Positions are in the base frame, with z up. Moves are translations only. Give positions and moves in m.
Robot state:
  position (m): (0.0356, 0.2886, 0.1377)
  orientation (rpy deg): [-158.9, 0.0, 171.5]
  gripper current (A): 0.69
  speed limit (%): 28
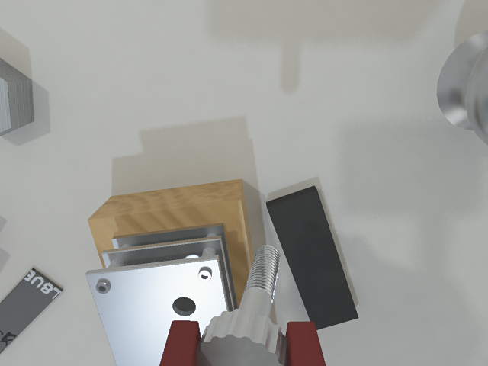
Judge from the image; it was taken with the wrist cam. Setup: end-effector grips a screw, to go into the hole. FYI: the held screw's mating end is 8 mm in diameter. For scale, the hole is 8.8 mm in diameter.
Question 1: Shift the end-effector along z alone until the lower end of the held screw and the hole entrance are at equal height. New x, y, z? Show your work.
Now at (0.0356, 0.2886, 0.1377)
Move by (0.0000, 0.0000, -0.0081)
x: 0.0356 + 0.0000 = 0.0356
y: 0.2886 + 0.0000 = 0.2886
z: 0.1377 - 0.0081 = 0.1296
So: (0.0356, 0.2886, 0.1296)
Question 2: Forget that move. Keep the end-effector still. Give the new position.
(0.0356, 0.2886, 0.1377)
